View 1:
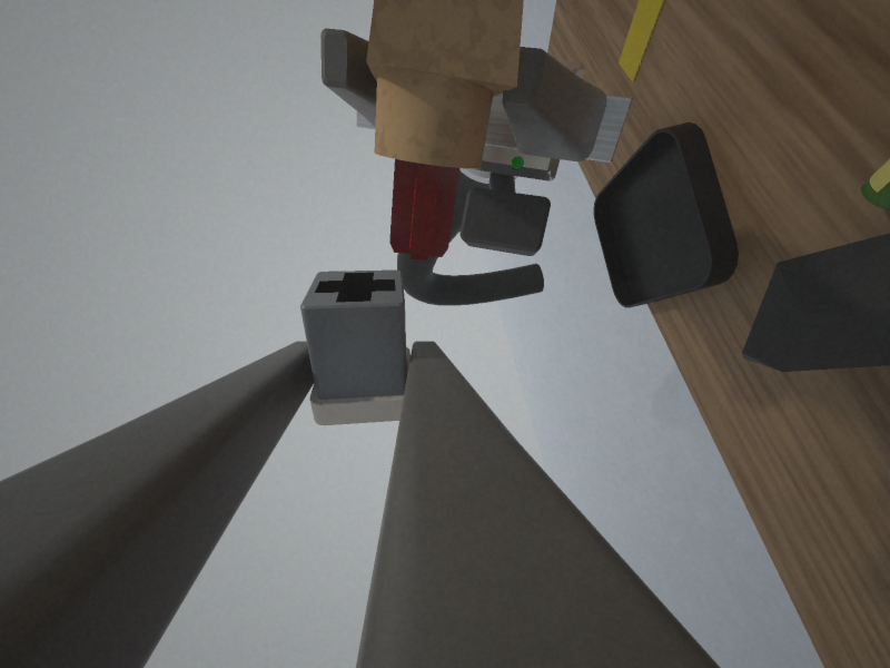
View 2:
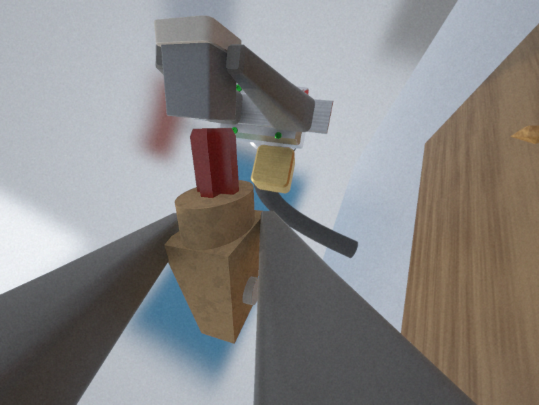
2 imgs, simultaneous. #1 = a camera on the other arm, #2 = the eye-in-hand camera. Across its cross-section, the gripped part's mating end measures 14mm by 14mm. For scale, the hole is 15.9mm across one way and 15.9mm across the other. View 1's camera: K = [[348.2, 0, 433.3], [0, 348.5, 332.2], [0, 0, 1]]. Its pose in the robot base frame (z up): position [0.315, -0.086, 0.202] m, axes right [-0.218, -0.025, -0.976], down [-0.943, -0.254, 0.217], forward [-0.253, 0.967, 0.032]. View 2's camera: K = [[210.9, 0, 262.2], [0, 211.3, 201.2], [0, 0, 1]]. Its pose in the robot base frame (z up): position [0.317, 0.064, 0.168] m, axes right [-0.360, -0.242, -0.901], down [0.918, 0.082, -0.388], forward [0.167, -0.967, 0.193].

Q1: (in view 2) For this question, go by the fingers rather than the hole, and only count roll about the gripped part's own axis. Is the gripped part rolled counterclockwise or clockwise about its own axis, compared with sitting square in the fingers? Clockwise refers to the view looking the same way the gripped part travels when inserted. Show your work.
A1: Across its tip, its midline runs from (196,128) to (228,127)
Square in the fingers, that would run from (193,128) to (230,127)
So it's rolled about 19° counterclockwise
So: counterclockwise

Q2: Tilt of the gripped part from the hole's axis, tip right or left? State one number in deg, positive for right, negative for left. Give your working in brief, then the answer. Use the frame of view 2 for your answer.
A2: Tip at (211,128)
50 mm back along its center line: (225,263)
If it were straight, that would be at (213,260)
The difference has a component of 11.3 px right
At about 2.58 px/mm, that's 11.3 / 2.58 = 4.4 mm
Its back end leans asin(4.4 / 50) = 5° that way, so its tip points left
So: -5

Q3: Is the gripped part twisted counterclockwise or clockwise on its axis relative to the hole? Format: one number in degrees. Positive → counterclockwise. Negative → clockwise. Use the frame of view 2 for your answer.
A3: -2

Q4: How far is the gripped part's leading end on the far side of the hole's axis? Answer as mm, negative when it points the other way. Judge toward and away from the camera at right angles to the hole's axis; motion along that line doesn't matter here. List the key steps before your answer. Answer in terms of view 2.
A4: View 2: tip at (211,128), hole at (203,118)
View 1: tip at (417,252), hole at (356,285)
Let g be the gap along the axis, d the offset away from view 2's camera, and s the offset to the right in view 2
s ≈ 2.9 mm
In view 2 it looks 2.7 mm out along the axis: 1.0 g - 0.02 d = 2.7
In view 1 it looks 15.4 mm across the axis (right is positive): -0.66 d + 0.75 s = 15.4
Solving: g = 2.3 mm, d = -20.0 mm
So: -20.0

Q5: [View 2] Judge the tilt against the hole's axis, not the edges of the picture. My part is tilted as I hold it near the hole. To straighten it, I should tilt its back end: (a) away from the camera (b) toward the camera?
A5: a

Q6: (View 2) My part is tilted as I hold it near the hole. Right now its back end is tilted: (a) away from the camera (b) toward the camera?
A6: b
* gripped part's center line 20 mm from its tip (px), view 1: (427,162)
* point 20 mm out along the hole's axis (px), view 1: (346,181)
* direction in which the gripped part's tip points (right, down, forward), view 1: [-0.12, 0.87, 0.48]
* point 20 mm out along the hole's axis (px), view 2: (204,168)
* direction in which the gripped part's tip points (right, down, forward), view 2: [-0.02, -0.94, -0.33]
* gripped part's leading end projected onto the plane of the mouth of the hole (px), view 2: (211,120)
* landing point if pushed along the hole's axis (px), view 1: (418,261)

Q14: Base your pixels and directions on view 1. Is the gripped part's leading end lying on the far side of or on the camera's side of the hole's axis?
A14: far side

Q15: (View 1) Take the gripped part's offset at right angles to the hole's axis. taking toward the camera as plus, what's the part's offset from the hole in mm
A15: -14.7 mm
